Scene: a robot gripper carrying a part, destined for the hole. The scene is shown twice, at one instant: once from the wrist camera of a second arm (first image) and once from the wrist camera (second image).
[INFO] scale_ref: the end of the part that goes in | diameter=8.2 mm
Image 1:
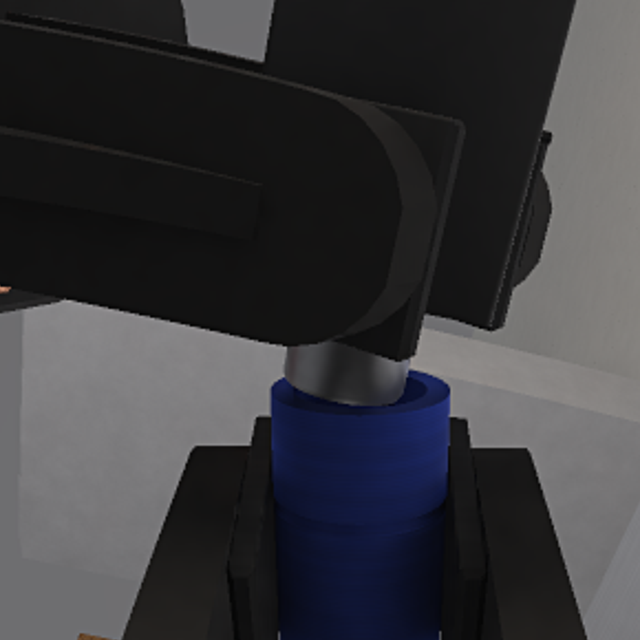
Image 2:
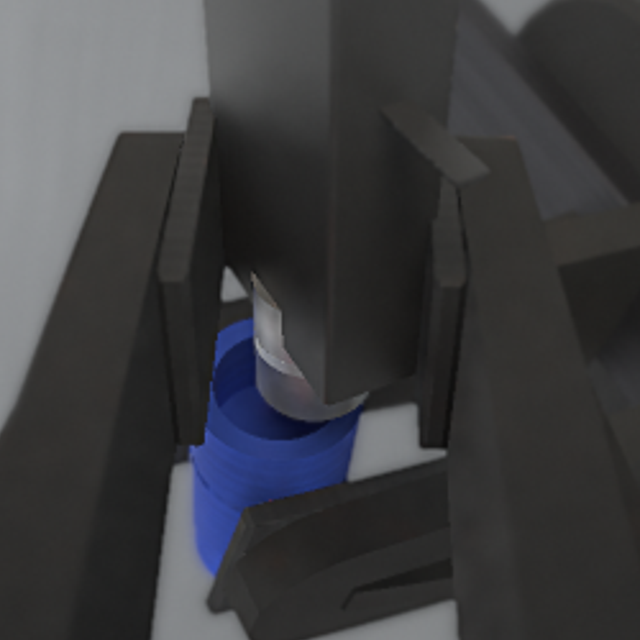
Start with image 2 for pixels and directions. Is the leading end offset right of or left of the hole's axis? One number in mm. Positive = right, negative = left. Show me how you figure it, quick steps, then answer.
Leading end at (314, 380), hole at (278, 385)
Gap along the axis ≈ 0.8 mm
Pushed straight in, it lands at (313, 387)
Its miss has a component of 35.5 px right
Scale that way ≈ 14.04 px/mm
Offset = 35.5 / 14.04 = 2.5 mm
=> 2.5

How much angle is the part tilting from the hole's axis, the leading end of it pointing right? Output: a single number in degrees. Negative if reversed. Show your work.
Leading end at (314, 380)
20 mm back along its center line: (316, 141)
If it were straight, that would be at (341, 181)
The difference has a component of 29.6 px left
At about 17.09 px/mm, that's 29.6 / 17.09 = 1.7 mm
Its rear end leans asin(1.7 / 20) = 5° that way, so its leading end points right
=> 5

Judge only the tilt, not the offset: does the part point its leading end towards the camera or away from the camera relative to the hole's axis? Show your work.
Leading end at (314, 380)
20 mm back along its center line: (316, 141)
If it were straight, that would be at (341, 181)
The difference has a component of 40.6 px away from the camera
At about 11.83 px/mm, that's 40.6 / 11.83 = 3.4 mm
Its rear end leans asin(3.4 / 20) = 10° that way, so its leading end points towards the camera
=> Towards

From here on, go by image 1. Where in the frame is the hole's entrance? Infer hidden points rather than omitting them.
(360, 388)

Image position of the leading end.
(342, 385)

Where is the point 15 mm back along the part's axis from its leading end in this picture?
(387, 165)

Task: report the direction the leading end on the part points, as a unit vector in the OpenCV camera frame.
[-0.20, 0.88, 0.44]

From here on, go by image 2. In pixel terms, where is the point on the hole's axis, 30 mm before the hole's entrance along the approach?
(309, 53)

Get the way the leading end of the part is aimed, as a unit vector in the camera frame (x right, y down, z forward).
[0.00, 0.78, 0.63]

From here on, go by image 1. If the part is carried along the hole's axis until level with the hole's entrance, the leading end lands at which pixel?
(342, 397)
